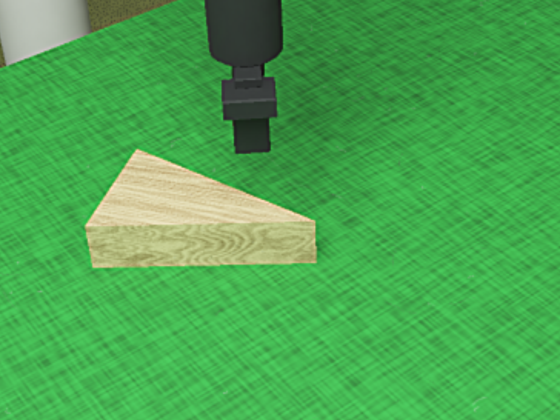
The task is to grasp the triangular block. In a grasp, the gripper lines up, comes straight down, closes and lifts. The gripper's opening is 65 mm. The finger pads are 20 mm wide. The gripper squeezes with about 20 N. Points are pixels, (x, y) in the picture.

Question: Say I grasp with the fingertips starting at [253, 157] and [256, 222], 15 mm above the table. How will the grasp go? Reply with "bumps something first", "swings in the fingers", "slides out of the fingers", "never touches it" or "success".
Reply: bumps something first
